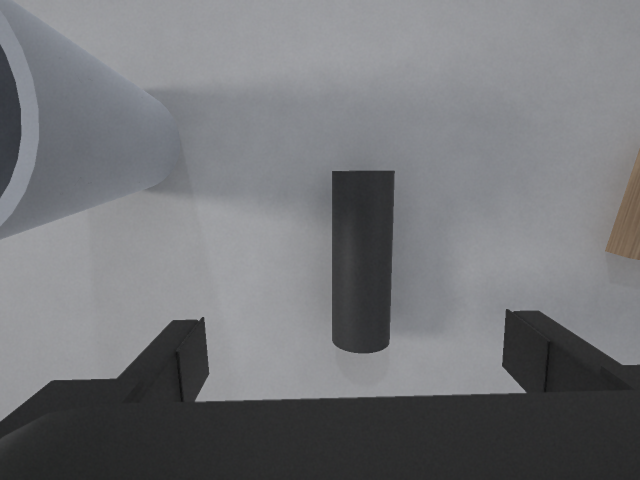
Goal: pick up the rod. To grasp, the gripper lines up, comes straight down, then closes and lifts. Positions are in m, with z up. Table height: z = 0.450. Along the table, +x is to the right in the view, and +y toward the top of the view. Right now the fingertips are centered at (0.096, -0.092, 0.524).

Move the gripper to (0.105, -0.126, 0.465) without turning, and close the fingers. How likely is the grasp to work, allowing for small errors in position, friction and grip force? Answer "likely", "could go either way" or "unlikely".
could go either way

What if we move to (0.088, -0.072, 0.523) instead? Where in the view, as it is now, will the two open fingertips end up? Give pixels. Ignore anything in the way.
(179, 284) and (483, 276)

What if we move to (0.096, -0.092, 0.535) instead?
(195, 363) and (522, 355)

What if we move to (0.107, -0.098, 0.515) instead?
(248, 350) and (524, 342)

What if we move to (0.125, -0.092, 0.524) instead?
(300, 345) and (597, 337)

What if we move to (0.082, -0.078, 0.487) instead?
(198, 270) and (430, 264)

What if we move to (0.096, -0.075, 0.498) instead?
(224, 271) and (475, 264)

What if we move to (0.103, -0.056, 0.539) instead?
(209, 242) and (573, 232)
